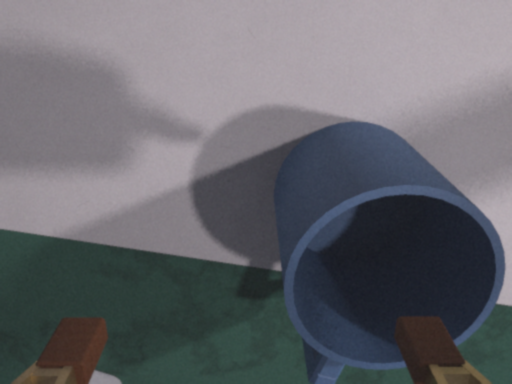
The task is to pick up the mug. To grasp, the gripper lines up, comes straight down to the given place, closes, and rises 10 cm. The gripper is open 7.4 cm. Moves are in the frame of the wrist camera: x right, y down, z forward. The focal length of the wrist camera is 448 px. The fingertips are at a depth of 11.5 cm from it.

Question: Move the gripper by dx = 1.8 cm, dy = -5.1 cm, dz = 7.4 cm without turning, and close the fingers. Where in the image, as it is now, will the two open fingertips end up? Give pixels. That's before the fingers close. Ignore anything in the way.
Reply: (208, 154) and (382, 154)

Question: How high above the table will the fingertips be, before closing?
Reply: 5.2 cm

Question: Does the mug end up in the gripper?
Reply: No.

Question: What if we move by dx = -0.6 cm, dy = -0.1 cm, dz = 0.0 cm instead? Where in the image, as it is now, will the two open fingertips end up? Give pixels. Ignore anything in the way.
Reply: (82, 322) and (370, 321)

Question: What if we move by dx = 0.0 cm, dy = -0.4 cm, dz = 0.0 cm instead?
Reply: (107, 311) and (394, 310)

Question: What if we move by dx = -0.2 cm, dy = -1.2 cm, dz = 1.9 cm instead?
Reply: (120, 269) and (367, 269)
